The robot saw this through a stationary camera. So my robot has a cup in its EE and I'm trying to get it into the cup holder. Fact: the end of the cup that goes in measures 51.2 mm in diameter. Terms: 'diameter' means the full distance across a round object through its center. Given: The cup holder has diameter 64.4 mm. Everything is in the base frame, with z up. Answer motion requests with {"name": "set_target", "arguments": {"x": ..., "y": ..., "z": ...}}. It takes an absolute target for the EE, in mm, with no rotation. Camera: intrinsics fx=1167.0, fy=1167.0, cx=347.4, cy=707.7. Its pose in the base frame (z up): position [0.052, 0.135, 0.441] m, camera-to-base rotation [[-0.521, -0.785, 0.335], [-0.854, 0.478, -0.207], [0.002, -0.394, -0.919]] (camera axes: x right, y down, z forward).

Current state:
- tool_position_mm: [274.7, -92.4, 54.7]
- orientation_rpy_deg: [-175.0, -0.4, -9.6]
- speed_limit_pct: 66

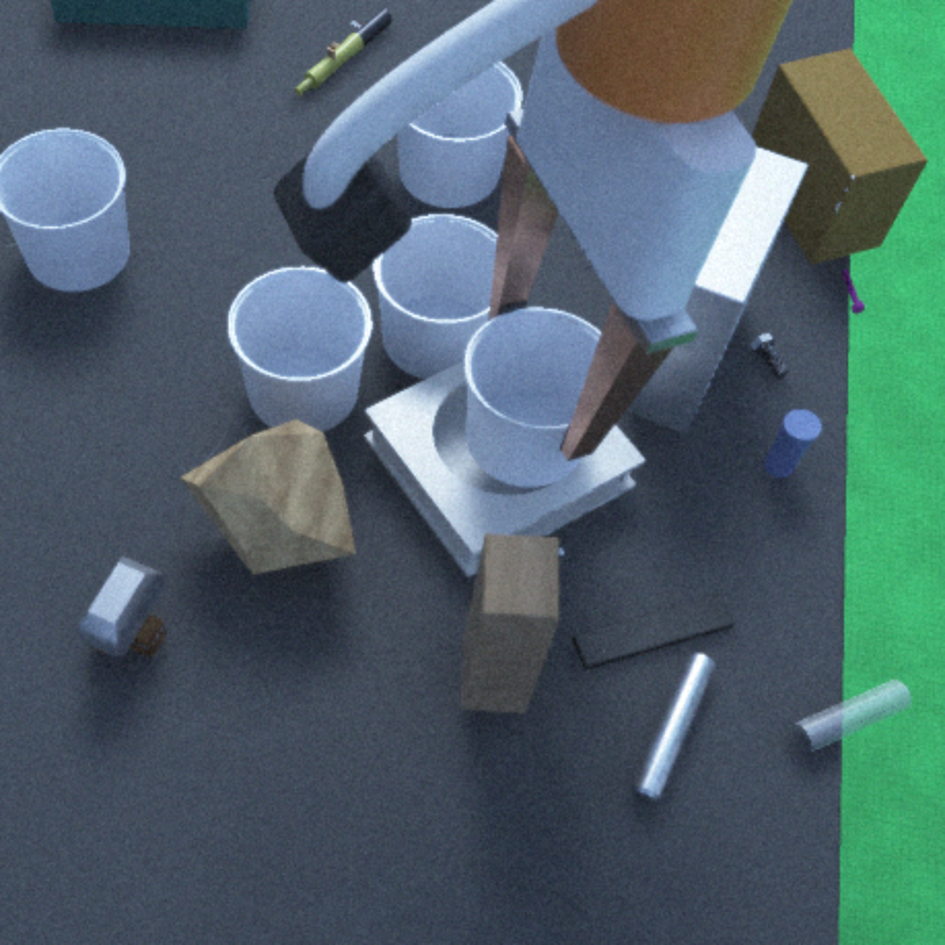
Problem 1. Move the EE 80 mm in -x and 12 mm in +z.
{"name": "set_target", "arguments": {"x": 194.7, "y": -92.4, "z": 66.7}}

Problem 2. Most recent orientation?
[-175.0, -0.4, -9.6]
